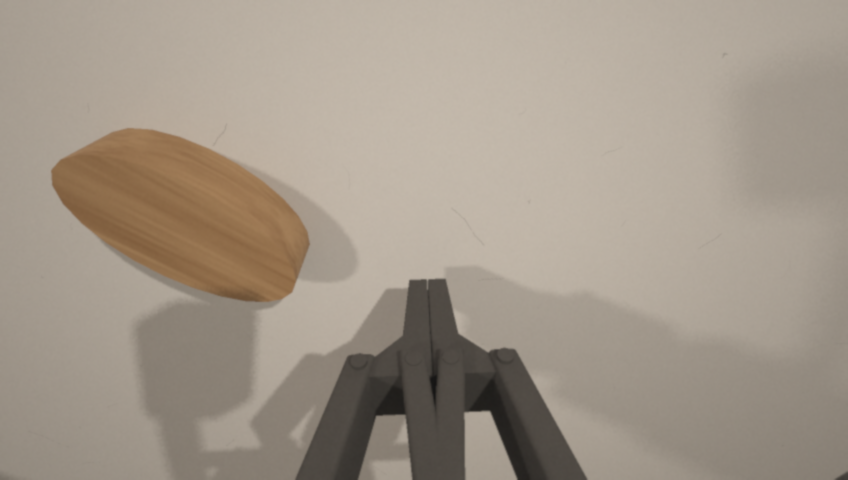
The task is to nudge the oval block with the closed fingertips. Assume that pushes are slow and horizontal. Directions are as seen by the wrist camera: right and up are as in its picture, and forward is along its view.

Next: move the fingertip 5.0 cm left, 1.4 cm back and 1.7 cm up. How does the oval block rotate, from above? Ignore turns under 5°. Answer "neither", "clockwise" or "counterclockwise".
neither

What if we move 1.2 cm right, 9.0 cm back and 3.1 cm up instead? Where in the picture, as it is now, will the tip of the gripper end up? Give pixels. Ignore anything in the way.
(519, 170)
